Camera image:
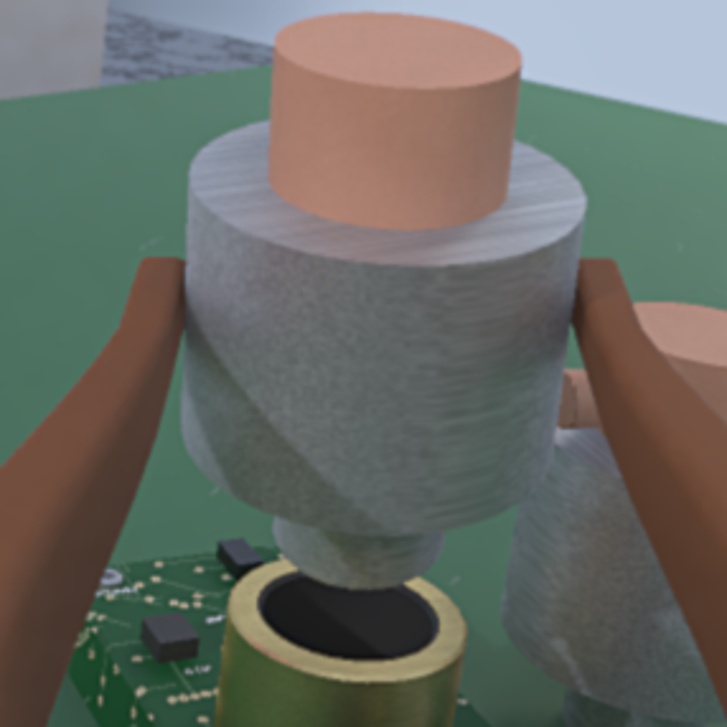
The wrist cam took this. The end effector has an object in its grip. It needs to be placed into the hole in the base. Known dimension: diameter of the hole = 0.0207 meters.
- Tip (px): [358, 538]
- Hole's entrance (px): [348, 612]
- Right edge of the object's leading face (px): [439, 547]
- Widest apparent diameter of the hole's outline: 173 px
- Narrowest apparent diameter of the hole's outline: 86 px
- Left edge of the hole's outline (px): [262, 598]
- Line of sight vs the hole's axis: 61°
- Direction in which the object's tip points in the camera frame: [-0.07, 0.93, 0.37]
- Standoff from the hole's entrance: 10.9 mm
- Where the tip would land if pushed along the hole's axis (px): [346, 623]
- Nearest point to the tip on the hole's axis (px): [360, 528]
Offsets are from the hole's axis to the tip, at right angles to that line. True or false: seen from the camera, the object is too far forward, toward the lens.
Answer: True
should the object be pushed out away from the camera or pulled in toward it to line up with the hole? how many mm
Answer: pushed out away from the camera, 2.8 mm
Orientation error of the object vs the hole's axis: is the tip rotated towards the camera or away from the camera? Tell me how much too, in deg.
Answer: Away, 9°
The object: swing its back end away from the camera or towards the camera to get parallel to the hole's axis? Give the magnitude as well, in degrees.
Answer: Away, 9°
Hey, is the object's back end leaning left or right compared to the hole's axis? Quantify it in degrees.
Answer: Left, 3°
